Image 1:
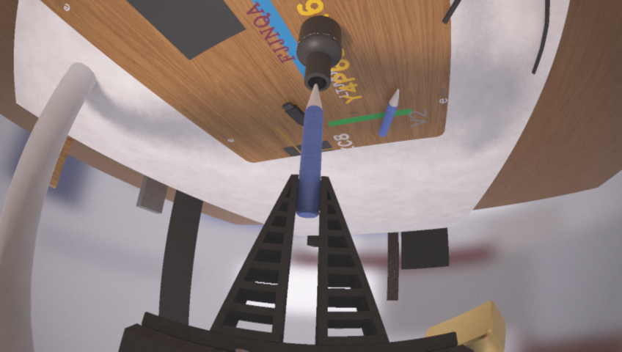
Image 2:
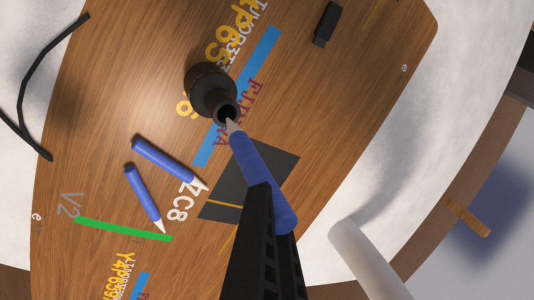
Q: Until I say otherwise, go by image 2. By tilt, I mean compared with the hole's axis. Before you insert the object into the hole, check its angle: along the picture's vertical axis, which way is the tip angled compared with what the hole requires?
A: Up

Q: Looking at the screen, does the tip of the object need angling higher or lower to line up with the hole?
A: Lower

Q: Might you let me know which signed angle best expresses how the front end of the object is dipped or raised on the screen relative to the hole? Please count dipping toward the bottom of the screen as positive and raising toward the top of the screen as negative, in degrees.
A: -2°

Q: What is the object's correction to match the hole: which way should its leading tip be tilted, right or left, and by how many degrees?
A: Left, 3 degrees

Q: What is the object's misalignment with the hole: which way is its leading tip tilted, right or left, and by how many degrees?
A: Right, 3 degrees

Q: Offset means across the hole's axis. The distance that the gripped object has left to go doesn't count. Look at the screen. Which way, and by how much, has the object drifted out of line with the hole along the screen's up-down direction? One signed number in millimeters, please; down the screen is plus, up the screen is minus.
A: +1.6 mm
